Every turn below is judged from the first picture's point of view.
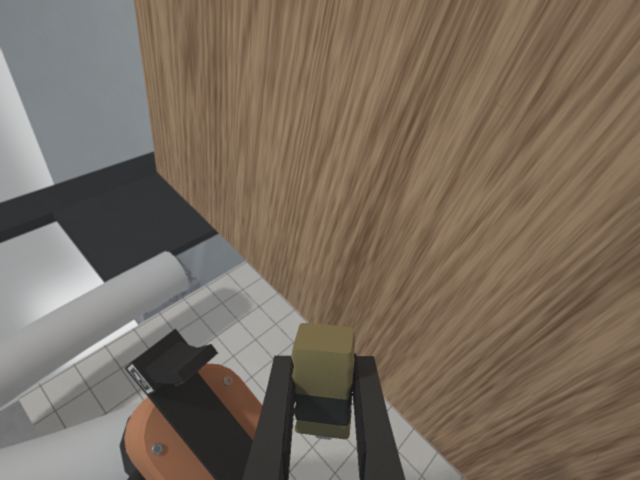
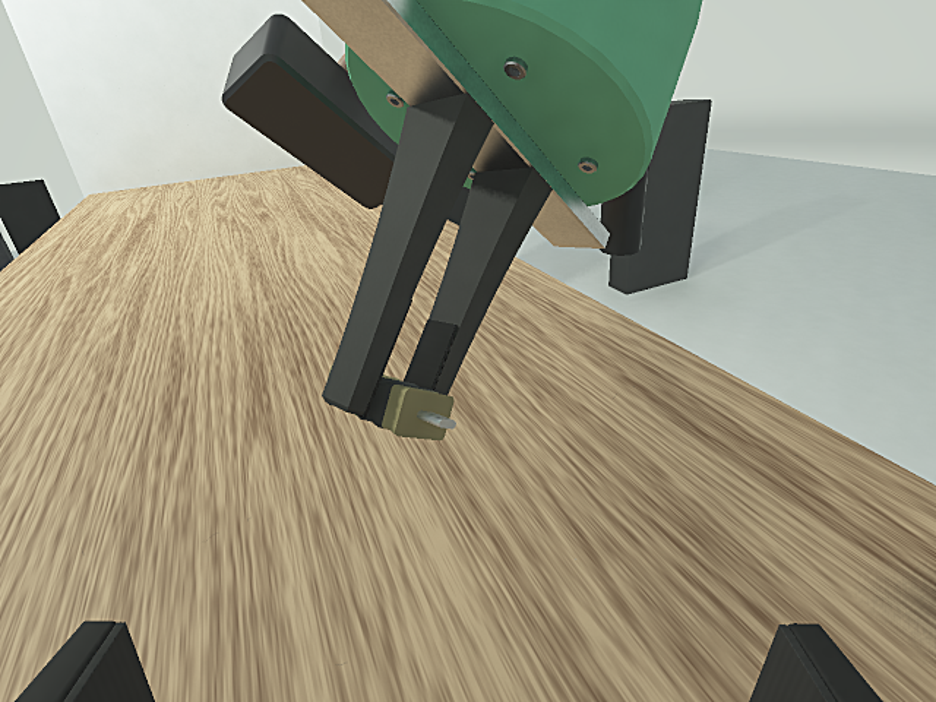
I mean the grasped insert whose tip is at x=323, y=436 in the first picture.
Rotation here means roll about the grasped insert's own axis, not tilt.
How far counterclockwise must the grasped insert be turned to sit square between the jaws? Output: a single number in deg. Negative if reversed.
8
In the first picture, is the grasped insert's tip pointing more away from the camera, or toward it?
Away
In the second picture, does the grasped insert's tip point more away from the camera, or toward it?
Toward
